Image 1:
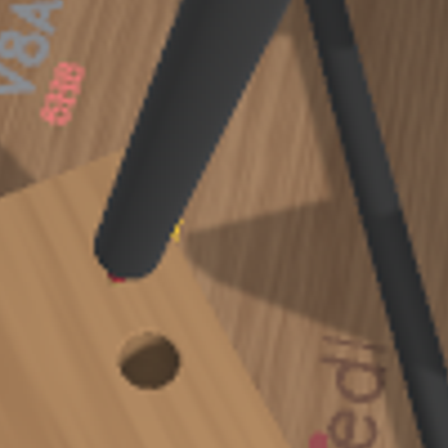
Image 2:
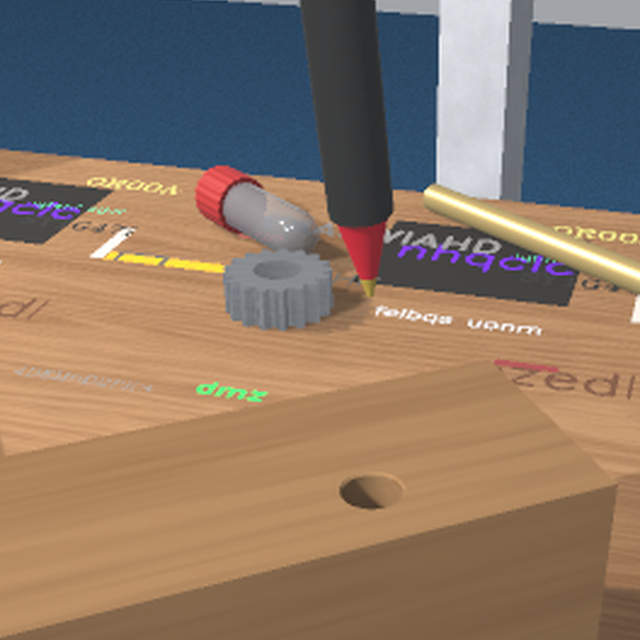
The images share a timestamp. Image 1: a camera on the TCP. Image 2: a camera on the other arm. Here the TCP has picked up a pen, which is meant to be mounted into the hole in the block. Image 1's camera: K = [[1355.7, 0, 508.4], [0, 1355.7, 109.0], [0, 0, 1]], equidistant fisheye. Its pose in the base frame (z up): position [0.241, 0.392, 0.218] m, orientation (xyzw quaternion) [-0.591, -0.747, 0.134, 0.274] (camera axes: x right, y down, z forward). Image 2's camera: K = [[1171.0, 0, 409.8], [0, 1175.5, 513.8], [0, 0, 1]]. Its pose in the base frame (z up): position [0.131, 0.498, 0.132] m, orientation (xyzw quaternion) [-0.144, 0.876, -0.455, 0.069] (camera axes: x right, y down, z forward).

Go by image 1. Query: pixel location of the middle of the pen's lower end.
[113, 282]
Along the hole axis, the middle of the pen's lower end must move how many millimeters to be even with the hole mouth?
25.9 mm
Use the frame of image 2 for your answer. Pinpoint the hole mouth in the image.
[372, 490]
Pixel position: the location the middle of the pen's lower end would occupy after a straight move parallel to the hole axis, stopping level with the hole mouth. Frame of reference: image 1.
[115, 361]
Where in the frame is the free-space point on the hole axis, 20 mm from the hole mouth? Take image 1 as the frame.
[151, 300]
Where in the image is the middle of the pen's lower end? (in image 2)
[370, 295]
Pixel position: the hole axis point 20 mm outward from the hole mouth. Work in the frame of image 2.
[371, 355]
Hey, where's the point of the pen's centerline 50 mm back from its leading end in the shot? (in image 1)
[196, 86]
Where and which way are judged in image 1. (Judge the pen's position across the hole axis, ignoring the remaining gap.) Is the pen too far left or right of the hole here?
left
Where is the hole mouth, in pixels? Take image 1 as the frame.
[148, 359]
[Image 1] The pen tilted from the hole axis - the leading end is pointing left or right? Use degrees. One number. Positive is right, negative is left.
-8
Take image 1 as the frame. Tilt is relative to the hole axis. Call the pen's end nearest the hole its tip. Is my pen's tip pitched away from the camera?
Yes.
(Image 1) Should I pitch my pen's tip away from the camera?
No.
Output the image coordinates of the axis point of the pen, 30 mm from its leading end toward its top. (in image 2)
[343, 53]
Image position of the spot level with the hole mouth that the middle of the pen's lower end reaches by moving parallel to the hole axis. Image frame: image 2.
[372, 471]
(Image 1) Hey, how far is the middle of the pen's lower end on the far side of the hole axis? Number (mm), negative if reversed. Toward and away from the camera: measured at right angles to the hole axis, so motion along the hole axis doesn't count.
-0.4
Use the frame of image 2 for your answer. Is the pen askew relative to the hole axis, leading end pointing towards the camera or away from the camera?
away
